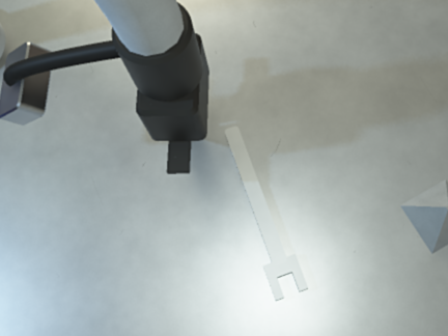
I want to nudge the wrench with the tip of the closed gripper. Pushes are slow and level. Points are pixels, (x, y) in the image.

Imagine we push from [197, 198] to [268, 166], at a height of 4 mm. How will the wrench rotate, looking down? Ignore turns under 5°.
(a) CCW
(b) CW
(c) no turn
b
